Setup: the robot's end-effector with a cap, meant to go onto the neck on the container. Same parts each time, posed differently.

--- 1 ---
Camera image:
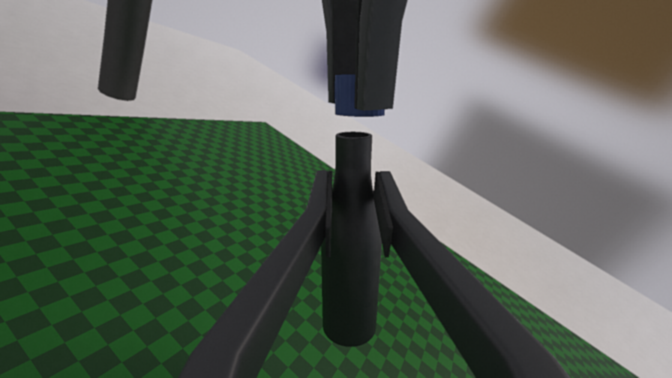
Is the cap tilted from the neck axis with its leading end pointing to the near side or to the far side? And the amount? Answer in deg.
2.4° to the near side
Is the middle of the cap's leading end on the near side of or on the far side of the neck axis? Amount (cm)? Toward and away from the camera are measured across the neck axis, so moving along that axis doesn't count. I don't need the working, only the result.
0.12 cm to the far side
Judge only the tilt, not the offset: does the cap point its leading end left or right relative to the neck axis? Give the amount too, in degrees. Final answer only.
0.3° left
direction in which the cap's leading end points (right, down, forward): [-0.01, 0.94, 0.33]

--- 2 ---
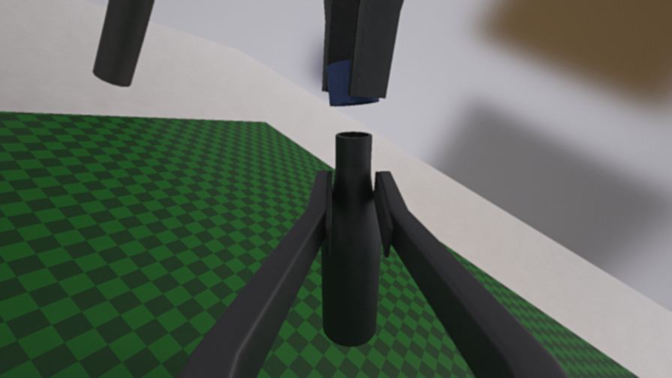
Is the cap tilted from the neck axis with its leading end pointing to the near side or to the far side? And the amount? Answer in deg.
9.6° to the near side
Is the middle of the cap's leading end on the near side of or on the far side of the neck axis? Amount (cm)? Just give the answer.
0.25 cm to the far side
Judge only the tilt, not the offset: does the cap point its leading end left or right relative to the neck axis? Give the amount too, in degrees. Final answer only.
5.4° right
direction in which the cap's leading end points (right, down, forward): [0.08, 0.98, 0.20]

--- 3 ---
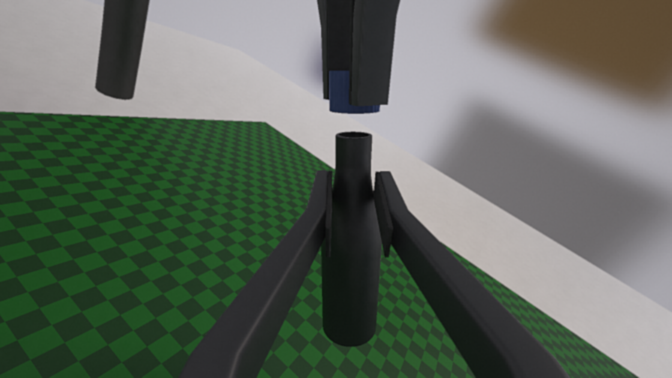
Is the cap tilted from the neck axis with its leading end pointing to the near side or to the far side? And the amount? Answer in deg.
0.0°
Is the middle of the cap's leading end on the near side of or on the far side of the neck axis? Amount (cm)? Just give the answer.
0.00 cm
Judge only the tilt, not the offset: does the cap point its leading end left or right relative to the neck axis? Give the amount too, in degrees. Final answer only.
0.0°
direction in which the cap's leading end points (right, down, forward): [0.00, 0.93, 0.37]

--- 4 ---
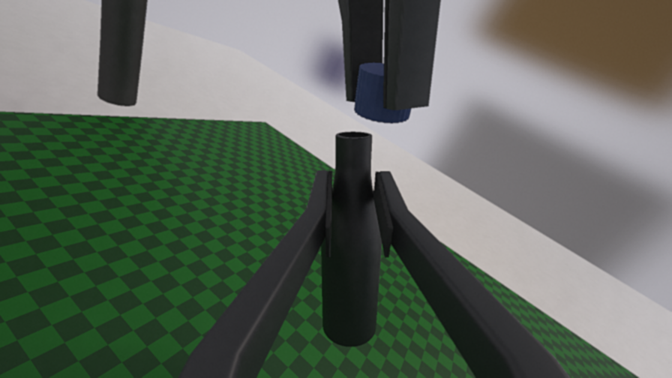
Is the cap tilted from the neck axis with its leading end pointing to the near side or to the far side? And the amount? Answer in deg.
12.4° to the far side
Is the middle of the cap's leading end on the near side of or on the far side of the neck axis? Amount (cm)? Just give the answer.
1.09 cm to the near side
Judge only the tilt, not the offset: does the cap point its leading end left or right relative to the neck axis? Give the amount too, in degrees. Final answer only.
6.6° left
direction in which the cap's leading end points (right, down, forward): [-0.09, 0.82, 0.57]

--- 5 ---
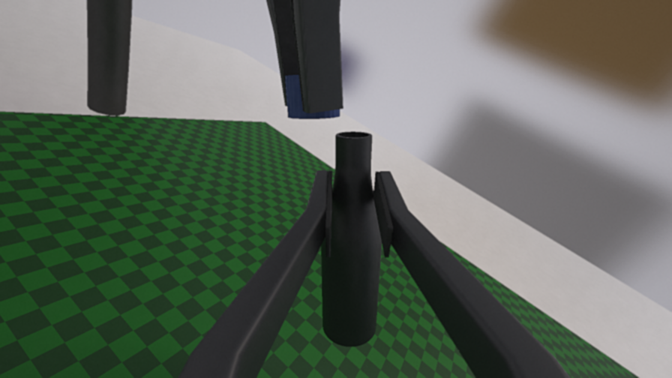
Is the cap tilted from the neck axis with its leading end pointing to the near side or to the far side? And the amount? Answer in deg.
2.5° to the near side
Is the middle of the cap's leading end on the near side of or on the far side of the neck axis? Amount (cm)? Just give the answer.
0.51 cm to the near side
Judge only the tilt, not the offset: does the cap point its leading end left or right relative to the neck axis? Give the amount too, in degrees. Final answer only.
0.9° right
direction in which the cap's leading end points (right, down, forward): [0.02, 0.94, 0.33]

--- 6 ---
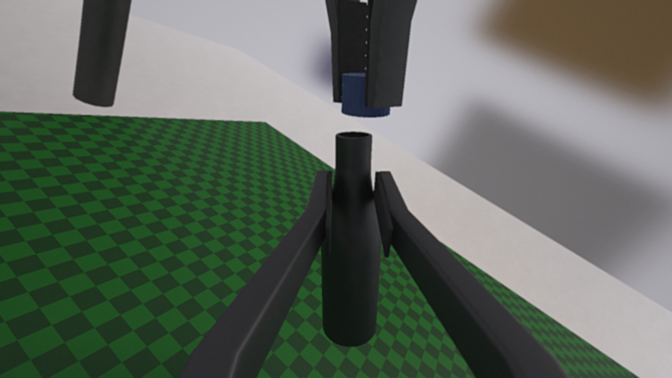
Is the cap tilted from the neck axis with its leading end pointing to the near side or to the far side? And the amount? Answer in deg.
3.3° to the far side
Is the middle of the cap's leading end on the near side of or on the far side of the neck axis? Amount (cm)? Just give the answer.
0.48 cm to the far side
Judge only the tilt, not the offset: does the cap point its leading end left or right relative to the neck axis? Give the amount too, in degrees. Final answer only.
1.5° left
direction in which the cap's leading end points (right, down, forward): [-0.02, 0.90, 0.43]

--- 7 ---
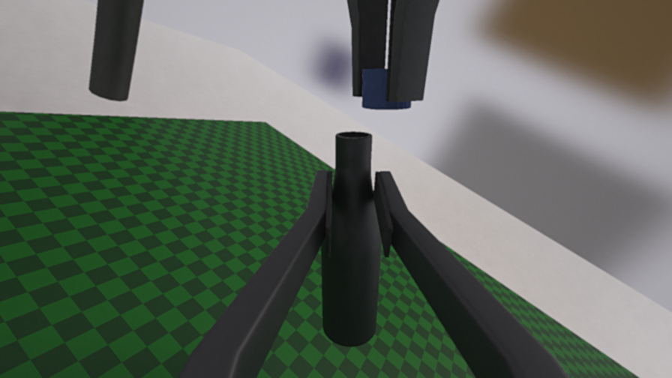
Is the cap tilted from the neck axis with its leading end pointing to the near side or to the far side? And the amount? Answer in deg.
0.4° to the far side
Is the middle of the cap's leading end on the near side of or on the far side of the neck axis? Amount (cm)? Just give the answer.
0.69 cm to the far side
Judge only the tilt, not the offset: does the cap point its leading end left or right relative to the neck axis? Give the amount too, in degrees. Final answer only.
0.6° right
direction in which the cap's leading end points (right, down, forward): [0.01, 0.93, 0.38]

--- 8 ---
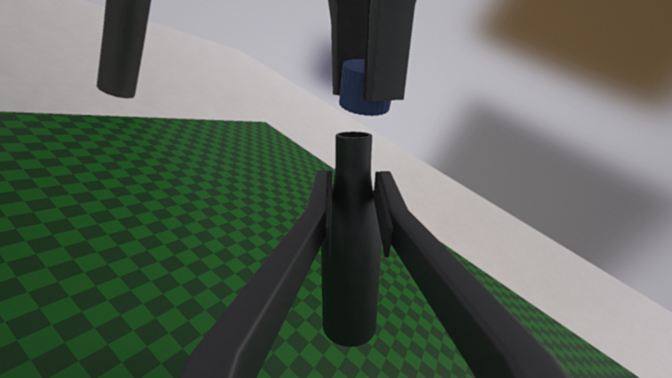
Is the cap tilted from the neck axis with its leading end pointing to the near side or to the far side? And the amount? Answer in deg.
15.3° to the far side
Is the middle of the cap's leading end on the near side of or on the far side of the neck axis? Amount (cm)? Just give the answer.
0.04 cm to the near side
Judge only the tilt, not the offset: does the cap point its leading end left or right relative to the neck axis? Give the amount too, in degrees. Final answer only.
6.6° left
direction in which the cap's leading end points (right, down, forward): [-0.09, 0.79, 0.61]
